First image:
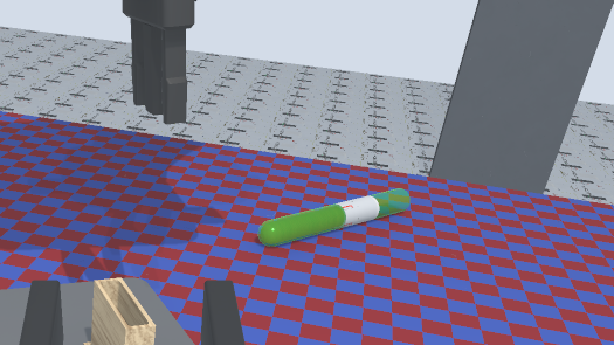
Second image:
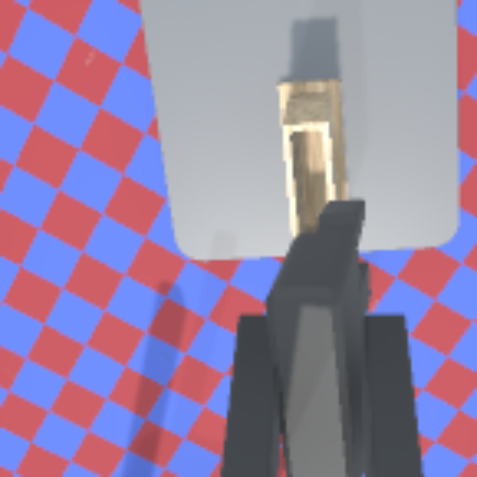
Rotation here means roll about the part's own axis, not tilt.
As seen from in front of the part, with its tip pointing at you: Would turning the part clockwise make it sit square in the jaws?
no
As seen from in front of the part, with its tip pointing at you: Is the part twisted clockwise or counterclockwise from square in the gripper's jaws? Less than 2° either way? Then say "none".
clockwise
